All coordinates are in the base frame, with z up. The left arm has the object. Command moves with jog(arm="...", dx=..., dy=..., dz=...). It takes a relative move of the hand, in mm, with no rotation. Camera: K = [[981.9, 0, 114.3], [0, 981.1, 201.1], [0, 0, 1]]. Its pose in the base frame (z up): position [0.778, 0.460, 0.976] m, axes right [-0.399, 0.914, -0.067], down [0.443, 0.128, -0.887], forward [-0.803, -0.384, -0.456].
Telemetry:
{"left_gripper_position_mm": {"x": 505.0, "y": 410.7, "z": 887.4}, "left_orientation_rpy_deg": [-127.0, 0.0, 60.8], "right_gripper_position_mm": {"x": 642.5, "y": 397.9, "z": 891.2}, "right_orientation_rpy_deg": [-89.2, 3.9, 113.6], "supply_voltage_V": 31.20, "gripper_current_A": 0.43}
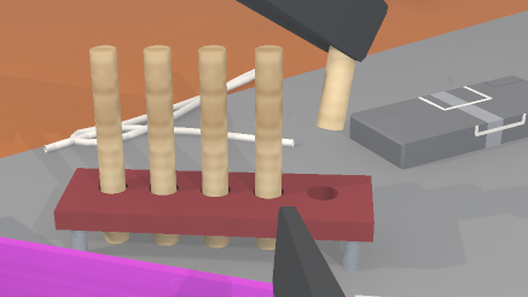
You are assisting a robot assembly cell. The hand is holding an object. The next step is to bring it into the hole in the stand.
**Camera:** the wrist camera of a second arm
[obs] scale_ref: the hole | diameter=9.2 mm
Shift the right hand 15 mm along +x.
jog(arm="right", dx=15.0, dy=0.0, dz=0.0)

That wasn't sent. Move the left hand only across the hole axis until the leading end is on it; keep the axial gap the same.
jog(arm="left", dx=1.8, dy=-1.1, dz=0.0)
